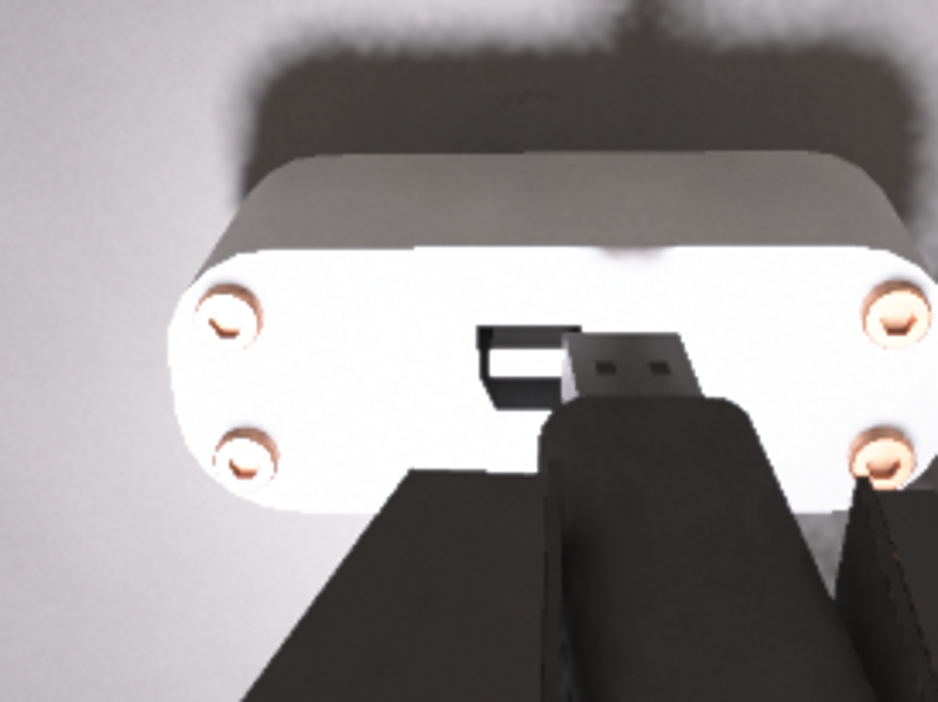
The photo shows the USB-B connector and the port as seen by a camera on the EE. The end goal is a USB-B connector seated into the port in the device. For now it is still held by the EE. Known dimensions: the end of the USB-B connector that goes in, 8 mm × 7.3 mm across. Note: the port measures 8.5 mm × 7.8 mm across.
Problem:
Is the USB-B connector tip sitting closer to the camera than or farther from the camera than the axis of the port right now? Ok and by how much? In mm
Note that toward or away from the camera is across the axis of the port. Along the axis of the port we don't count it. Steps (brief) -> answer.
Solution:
Tip at [618, 378], port at [530, 367]
Gap along the axis ≈ 13.0 mm
Pushed straight in, it lands at [613, 300]
Its miss has a component of 67.9 px closer to the camera
Scale that way ≈ 11.37 px/mm
Offset = 67.9 / 11.37 = 6.0 mm
Answer: closer, 6.0 mm
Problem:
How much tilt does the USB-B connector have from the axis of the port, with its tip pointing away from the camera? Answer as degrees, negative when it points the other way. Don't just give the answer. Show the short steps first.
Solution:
If it were straight, the USB-B connector would be seen about 28° from end-on
It's seen about 28° from end-on
Its back end leans 28 - 28 = 0°
Answer: 0
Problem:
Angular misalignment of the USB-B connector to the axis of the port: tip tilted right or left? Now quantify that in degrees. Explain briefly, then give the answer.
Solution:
Tip at [618, 378]
30 mm back along its center line: [695, 656]
If it were straight, that would be at [634, 660]
The difference has a component of 60.9 px right
At about 20.3 px/mm, that's 60.9 / 20.3 = 3.0 mm
Its back end leans asin(3.0 / 30) = 6° that way, so its tip points left
Answer: left, 6°
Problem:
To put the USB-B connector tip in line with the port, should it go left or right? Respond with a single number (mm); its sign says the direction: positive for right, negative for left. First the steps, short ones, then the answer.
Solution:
Tip at [618, 378], port at [530, 367]
Gap along the axis ≈ 13.0 mm
Pushed straight in, it lands at [613, 300]
Its miss has a component of 83.0 px right
Scale that way ≈ 12.63 px/mm
Offset = 83.0 / 12.63 = 6.6 mm
Answer: -6.6
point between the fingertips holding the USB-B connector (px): [694, 587]
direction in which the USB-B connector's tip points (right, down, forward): [-0.06, -0.41, 0.91]
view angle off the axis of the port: 27°
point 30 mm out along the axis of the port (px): [514, 596]
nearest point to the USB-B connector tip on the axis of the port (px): [524, 451]
